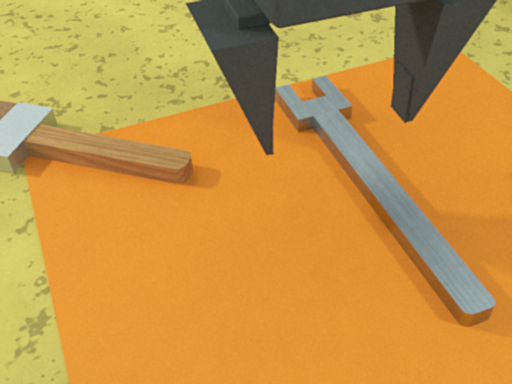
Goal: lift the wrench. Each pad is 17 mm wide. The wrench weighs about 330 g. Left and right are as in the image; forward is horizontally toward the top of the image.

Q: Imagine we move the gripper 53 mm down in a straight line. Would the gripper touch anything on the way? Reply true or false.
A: true
